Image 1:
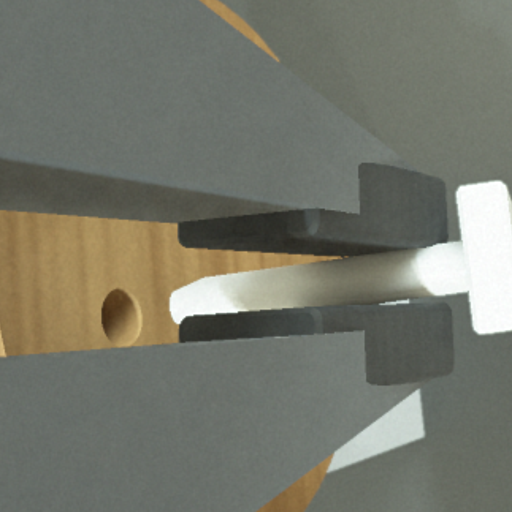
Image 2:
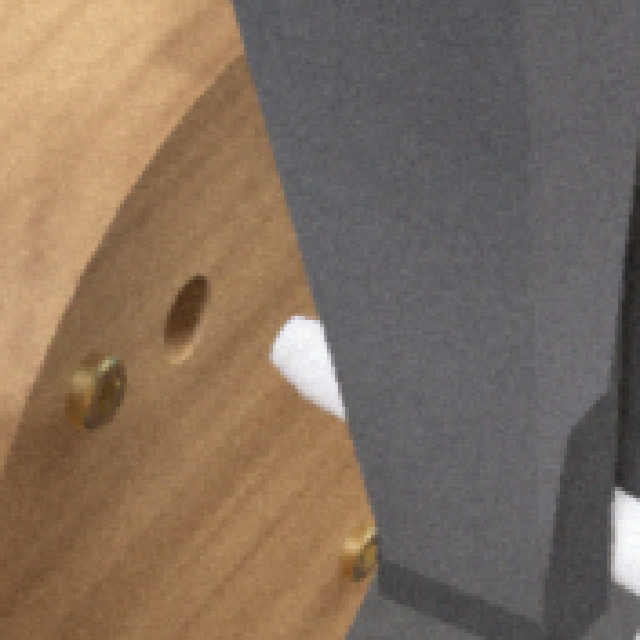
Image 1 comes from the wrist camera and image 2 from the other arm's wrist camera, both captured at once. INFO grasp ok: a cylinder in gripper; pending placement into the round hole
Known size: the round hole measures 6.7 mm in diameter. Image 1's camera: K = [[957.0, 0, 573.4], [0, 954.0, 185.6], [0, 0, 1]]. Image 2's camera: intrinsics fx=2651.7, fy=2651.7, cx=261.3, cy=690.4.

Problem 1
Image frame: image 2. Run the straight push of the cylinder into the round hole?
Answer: Not yet. Swing the cylinder's rear end 10° toward the top of the picture and 10° to the near side, pivoting on its tip. Shift the cylinder 0.001 m toward the bottom of the picture and 0.001 m to the far side. Then slide it straight in.
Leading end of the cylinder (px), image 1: (176, 307)
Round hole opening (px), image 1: (122, 317)
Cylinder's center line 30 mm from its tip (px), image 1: (448, 268)
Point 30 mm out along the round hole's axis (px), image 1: (365, 279)
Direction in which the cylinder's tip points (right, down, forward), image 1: [-0.99, 0.14, -0.03]
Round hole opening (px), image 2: (187, 319)
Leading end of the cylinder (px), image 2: (283, 339)
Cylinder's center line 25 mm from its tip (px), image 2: (586, 517)
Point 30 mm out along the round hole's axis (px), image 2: (560, 456)
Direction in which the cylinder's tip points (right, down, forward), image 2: [-0.84, -0.52, 0.16]
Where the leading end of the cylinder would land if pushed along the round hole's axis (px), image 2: (187, 304)
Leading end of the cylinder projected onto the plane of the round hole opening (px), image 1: (113, 317)
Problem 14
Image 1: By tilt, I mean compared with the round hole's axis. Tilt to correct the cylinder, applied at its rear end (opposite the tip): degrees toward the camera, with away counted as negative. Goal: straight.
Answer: 14°
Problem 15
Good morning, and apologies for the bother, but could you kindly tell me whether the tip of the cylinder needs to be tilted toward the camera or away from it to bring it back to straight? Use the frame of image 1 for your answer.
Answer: Away
